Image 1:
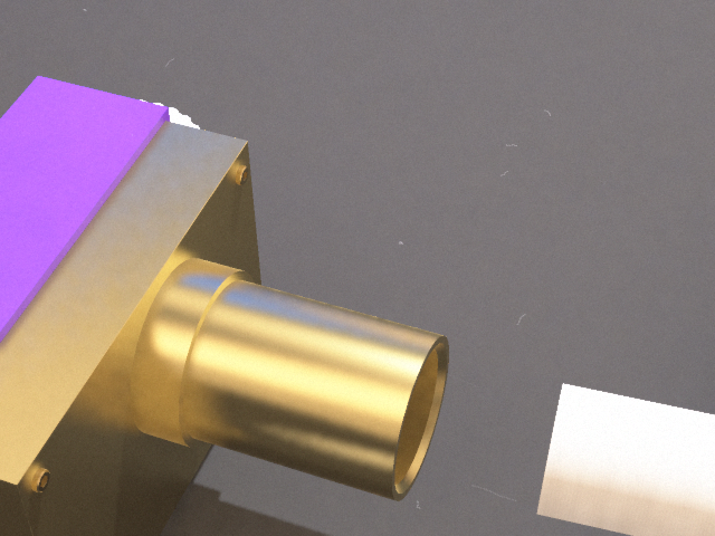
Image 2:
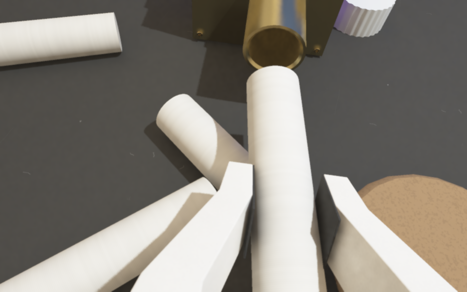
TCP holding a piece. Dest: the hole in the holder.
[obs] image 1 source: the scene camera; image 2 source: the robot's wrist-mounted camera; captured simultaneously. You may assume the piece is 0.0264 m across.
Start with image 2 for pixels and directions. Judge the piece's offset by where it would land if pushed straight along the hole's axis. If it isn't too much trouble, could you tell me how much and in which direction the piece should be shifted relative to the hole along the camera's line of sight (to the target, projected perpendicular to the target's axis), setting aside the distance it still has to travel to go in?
2.3 mm away from the camera
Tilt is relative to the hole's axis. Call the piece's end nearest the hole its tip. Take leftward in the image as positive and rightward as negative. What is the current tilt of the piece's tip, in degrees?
6°
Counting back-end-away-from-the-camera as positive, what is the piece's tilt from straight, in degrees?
3 degrees
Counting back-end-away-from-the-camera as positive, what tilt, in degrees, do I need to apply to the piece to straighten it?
-3 degrees
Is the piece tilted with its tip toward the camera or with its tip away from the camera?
It's tilted 3° with its tip toward the camera.
